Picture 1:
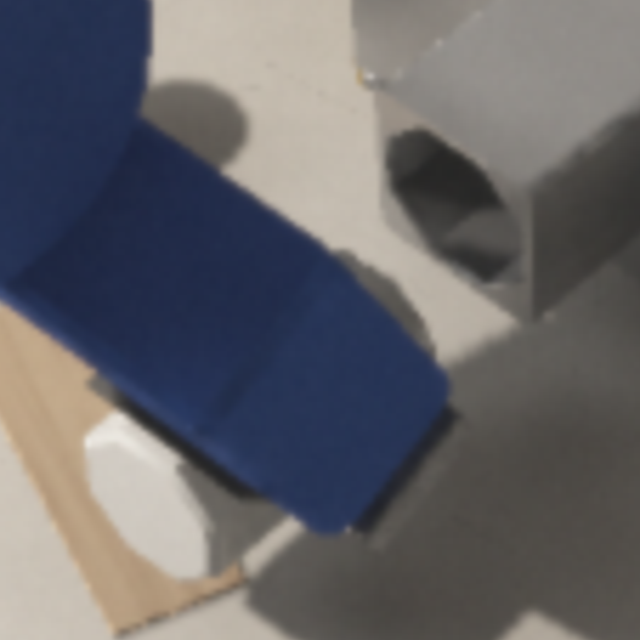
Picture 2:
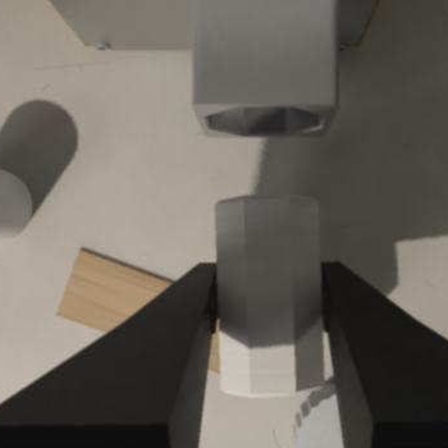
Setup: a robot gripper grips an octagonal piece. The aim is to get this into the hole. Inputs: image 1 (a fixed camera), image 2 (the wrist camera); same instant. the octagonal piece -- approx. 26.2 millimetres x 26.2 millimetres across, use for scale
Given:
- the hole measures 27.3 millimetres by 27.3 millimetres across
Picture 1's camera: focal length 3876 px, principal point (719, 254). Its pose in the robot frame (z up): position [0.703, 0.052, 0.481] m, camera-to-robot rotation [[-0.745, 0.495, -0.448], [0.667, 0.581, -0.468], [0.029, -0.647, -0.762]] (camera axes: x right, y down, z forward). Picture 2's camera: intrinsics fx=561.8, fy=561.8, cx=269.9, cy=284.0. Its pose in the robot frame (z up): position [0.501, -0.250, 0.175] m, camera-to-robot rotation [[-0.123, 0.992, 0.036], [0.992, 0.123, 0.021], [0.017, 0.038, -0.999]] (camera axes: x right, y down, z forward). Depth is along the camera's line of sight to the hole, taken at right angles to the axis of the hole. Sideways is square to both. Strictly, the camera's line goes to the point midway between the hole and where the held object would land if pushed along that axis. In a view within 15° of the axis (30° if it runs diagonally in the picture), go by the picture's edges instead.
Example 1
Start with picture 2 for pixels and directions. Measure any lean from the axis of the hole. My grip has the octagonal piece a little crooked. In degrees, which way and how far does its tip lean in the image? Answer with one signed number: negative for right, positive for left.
2°

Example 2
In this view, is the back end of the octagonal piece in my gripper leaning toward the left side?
No

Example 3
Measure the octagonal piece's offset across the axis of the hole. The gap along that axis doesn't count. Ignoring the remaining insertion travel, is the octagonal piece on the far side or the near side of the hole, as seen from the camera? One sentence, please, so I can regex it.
It is on the far side.

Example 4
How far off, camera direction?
10 mm too far from the camera.

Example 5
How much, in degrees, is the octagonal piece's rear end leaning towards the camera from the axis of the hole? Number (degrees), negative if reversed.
2

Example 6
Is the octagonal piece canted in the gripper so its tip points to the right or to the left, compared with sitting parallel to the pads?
left

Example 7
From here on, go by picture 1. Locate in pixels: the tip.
(375, 320)

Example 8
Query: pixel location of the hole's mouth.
(454, 209)

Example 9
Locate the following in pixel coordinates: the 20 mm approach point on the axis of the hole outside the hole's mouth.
(361, 284)

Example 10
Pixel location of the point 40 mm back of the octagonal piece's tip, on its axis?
(189, 475)

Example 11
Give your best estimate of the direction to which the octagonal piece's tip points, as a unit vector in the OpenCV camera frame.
[0.63, -0.55, 0.55]

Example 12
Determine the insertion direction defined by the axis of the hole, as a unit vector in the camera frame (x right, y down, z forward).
[0.65, -0.56, 0.50]

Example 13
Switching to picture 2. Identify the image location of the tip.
(266, 201)

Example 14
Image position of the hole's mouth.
(265, 123)

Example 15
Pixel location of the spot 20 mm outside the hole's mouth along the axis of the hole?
(265, 205)

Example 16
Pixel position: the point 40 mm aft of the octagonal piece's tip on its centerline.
(271, 354)

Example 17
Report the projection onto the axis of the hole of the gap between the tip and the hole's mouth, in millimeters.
18 mm

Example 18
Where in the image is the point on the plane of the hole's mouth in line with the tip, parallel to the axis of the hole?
(266, 132)

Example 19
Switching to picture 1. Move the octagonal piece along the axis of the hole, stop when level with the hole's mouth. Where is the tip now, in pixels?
(457, 253)
